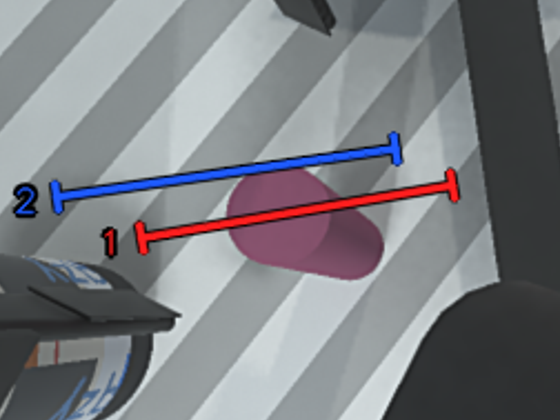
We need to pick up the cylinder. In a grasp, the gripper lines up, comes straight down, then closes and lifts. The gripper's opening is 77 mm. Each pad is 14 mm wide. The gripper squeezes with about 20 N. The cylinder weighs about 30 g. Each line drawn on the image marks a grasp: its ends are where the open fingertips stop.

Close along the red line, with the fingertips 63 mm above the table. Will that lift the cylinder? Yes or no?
Yes
